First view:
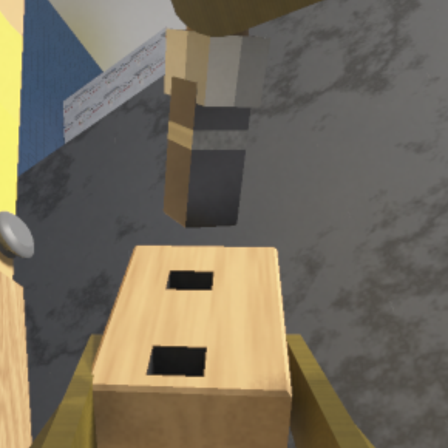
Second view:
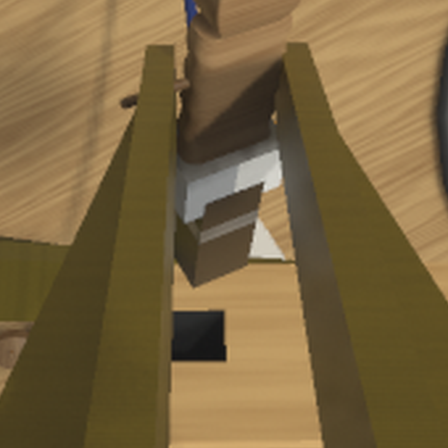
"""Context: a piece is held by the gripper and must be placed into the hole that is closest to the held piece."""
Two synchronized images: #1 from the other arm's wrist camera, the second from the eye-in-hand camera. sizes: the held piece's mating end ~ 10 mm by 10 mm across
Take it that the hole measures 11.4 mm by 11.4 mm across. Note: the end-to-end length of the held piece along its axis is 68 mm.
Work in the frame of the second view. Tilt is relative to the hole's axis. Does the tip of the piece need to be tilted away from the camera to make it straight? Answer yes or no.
no
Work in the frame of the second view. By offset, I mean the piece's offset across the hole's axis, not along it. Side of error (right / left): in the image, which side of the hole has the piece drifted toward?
Right
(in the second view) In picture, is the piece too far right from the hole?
Yes
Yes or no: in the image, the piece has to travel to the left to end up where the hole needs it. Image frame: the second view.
Yes
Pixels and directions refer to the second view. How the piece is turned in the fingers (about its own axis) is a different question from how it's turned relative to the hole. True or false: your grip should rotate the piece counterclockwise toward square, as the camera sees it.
False
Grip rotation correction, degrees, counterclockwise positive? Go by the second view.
-28°
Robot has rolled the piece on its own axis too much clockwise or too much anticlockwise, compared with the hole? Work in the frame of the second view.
anticlockwise
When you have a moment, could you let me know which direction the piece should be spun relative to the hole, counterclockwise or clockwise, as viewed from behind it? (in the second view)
Clockwise
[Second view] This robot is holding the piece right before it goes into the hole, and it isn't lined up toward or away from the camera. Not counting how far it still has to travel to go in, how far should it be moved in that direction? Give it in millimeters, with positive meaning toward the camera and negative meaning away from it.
-4.3 mm
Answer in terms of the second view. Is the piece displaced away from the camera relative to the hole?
No
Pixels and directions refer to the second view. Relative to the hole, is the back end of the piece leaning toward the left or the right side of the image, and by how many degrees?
Toward the right side, 5 degrees
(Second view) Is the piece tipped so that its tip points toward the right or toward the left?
Its tip points toward the left.
